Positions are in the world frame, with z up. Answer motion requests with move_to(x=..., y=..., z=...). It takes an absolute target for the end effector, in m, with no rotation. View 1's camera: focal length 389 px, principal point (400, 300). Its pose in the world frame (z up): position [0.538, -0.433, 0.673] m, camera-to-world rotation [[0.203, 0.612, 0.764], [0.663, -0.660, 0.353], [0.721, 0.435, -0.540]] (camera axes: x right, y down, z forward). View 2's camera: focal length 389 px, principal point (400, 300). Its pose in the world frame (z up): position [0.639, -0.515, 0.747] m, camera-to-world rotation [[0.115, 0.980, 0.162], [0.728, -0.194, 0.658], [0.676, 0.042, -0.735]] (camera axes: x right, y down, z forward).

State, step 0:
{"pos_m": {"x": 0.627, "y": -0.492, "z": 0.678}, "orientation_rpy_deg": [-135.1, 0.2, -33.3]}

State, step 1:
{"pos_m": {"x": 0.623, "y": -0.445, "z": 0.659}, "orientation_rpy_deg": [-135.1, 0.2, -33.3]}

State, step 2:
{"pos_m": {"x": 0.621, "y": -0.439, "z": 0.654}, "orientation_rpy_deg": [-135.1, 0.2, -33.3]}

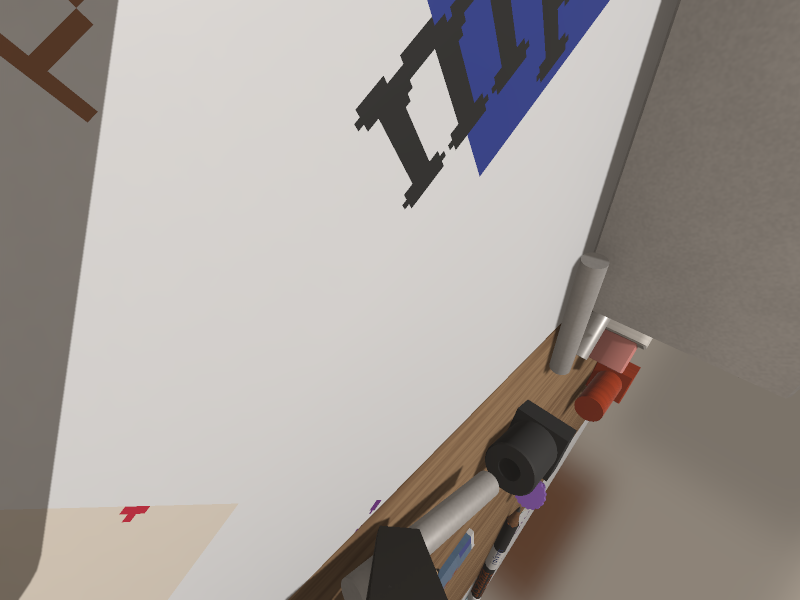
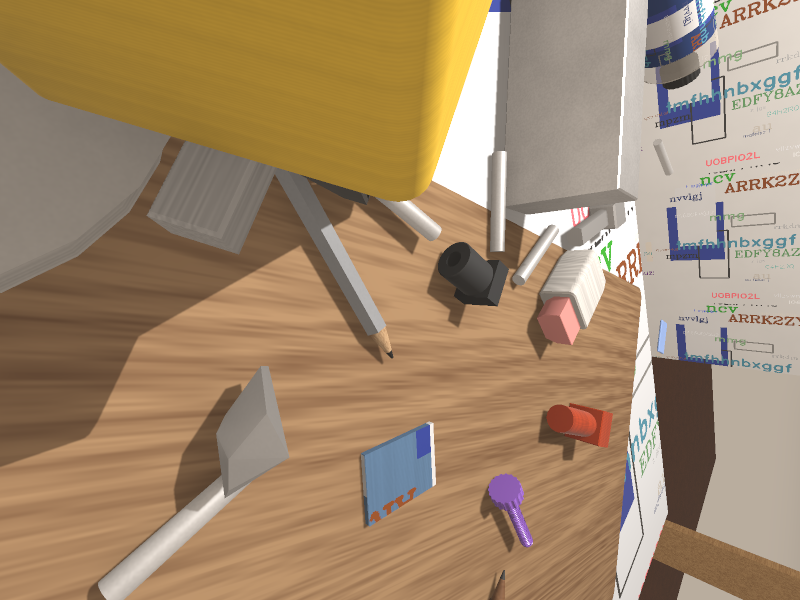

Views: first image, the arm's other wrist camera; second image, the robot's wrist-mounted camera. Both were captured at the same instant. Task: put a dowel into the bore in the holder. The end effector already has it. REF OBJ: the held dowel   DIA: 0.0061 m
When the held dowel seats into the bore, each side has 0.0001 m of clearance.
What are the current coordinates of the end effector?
{"x": 0.621, "y": -0.439, "z": 0.654}
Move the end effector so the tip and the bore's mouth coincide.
move_to(x=0.631, y=-0.431, z=0.655)
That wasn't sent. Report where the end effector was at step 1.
{"x": 0.623, "y": -0.445, "z": 0.659}
